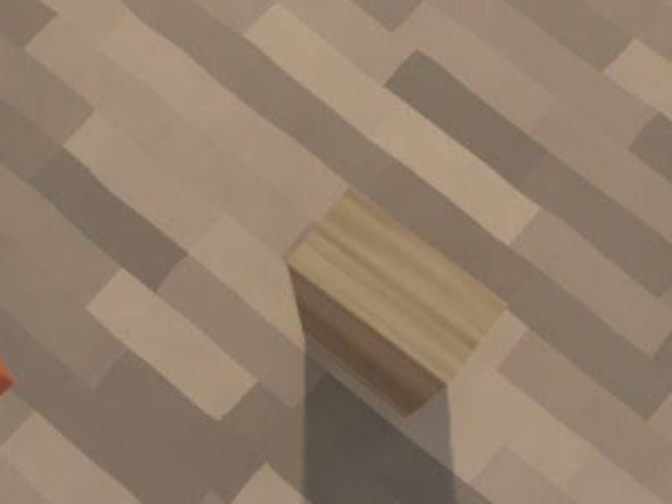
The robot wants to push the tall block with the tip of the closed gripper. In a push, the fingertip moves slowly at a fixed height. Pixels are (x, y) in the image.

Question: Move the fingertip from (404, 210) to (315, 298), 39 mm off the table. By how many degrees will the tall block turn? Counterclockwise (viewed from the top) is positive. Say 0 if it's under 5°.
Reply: 34
